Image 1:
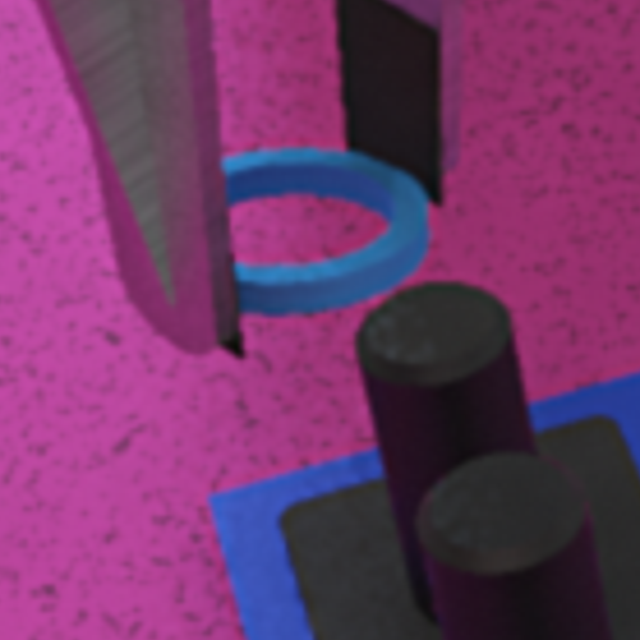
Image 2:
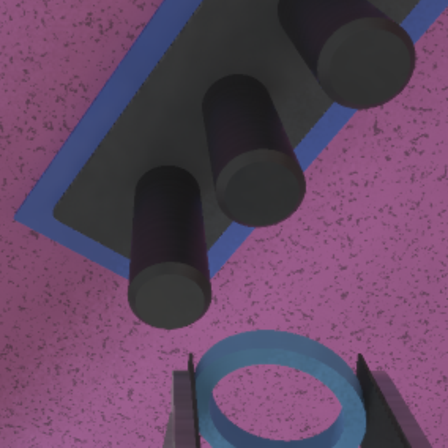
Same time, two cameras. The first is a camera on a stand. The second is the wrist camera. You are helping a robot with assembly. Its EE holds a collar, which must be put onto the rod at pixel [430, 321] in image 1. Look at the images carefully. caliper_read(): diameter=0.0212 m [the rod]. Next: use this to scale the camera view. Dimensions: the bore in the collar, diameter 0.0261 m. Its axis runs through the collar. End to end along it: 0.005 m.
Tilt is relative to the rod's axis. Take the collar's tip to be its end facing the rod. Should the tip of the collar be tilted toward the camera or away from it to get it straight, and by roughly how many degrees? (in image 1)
Away from the camera, 8°
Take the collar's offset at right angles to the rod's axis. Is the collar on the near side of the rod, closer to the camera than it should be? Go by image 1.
Yes
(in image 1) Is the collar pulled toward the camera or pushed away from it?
pulled
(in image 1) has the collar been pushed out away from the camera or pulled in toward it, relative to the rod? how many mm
pulled in toward the camera, 15 mm
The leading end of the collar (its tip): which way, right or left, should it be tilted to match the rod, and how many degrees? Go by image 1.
Right, 9°
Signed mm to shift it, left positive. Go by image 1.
-15 mm
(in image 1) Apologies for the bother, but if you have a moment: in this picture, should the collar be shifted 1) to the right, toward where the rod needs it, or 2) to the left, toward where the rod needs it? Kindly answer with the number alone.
1
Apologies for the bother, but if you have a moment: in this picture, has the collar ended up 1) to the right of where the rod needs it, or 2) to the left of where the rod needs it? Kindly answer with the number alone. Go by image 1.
2
